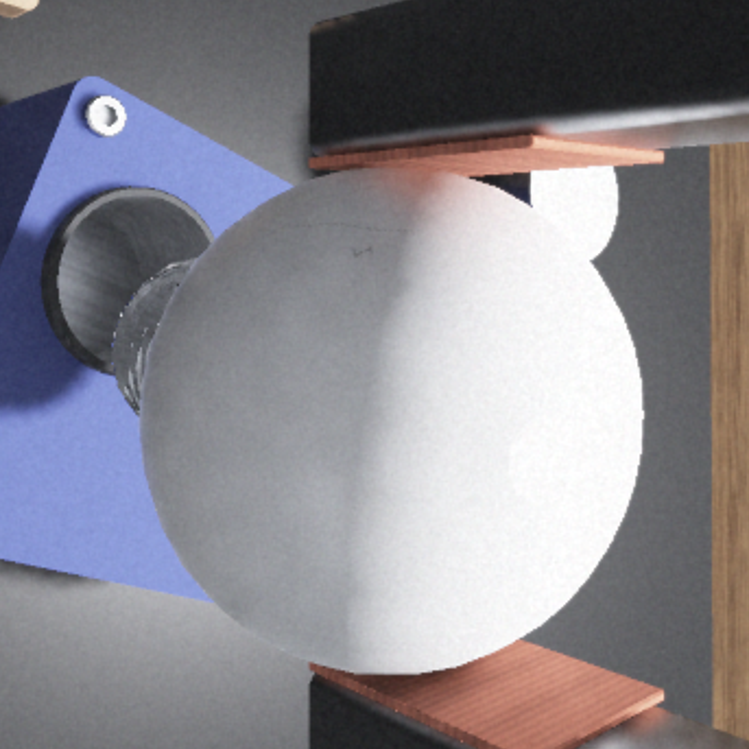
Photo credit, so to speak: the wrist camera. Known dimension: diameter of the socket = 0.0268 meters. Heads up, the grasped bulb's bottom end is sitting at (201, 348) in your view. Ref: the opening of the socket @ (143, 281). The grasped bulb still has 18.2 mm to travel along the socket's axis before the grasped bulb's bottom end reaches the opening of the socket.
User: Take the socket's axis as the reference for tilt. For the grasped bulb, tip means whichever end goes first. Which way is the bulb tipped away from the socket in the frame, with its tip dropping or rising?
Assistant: rising
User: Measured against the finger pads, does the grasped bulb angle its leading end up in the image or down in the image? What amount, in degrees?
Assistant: 2° up
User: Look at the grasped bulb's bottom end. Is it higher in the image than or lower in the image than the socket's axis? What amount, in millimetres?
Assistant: 9.5 mm lower
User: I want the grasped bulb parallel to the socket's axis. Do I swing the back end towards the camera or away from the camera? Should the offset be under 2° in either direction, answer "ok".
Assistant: Away
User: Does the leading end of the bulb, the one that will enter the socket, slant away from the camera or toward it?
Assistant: away
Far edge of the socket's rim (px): (218, 285)
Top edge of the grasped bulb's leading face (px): (206, 264)
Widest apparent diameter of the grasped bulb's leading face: 170 px
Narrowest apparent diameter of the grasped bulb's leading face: 159 px
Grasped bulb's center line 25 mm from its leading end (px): (270, 370)
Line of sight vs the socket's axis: 28°
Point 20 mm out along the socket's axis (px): (213, 280)
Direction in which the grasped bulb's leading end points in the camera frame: [-0.54, -0.03, 0.84]
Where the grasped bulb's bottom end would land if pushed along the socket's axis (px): (138, 344)
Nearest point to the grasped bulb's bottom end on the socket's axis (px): (206, 280)
